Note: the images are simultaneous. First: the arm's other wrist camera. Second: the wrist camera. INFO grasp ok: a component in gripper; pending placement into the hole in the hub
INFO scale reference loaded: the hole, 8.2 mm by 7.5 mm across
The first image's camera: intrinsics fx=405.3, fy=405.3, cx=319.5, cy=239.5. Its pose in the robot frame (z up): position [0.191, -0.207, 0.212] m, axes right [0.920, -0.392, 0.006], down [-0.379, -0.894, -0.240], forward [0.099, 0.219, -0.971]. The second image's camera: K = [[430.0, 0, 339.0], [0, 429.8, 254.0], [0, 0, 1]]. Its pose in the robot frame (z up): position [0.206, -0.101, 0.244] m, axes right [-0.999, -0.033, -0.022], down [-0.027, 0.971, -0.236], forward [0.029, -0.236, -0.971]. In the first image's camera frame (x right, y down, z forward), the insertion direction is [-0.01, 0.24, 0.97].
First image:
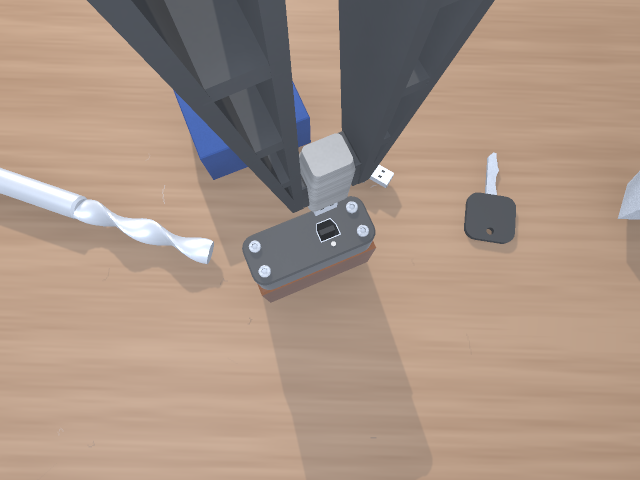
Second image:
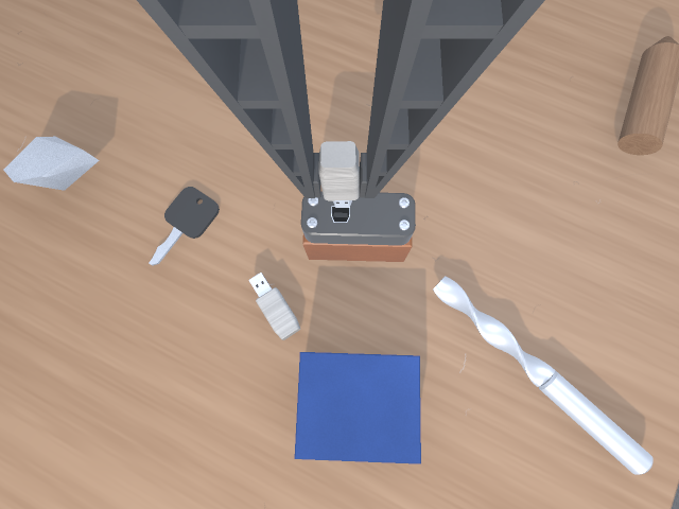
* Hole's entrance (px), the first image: [327, 229]
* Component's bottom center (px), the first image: [321, 202]
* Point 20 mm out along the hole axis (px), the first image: [328, 215]
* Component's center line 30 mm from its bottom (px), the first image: [325, 167]
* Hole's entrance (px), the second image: [340, 214]
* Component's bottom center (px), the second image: [342, 199]
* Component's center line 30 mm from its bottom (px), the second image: [339, 166]
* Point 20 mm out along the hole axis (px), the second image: [339, 199]
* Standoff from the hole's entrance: 27.4 mm
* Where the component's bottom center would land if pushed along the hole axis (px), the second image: [343, 220]
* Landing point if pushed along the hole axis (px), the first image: [321, 224]
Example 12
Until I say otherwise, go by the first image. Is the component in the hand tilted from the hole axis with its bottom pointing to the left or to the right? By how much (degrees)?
Left, 2 deg
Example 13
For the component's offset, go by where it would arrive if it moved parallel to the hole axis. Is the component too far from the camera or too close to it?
Too far from the camera, by 2.0 mm.
